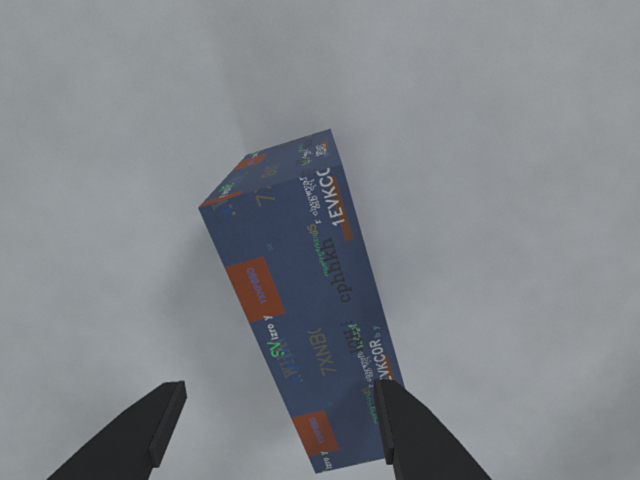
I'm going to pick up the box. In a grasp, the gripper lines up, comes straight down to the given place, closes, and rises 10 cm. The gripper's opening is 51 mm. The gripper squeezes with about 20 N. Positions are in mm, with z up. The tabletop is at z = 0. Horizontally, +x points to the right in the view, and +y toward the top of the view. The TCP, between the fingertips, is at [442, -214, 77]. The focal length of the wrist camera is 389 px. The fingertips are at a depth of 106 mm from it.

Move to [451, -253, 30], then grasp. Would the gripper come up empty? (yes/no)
yes
